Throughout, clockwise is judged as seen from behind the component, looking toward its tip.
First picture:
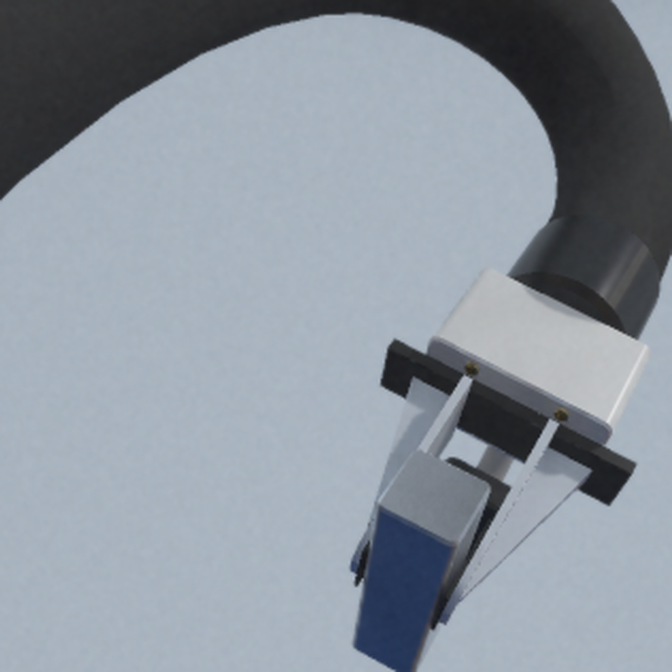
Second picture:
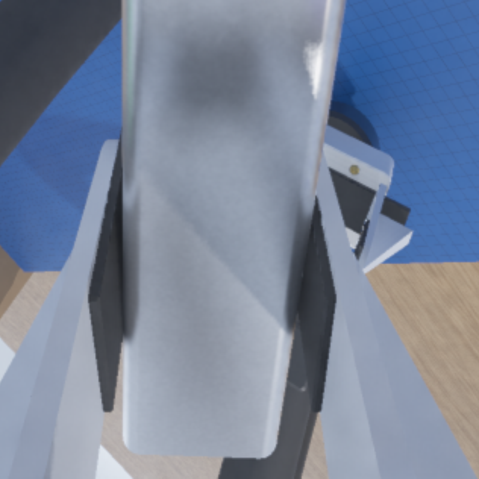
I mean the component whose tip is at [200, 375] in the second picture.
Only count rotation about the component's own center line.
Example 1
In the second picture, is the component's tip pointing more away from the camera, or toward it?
away
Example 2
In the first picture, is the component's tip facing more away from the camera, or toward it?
toward
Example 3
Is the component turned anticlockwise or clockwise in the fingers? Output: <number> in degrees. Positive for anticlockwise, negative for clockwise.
0
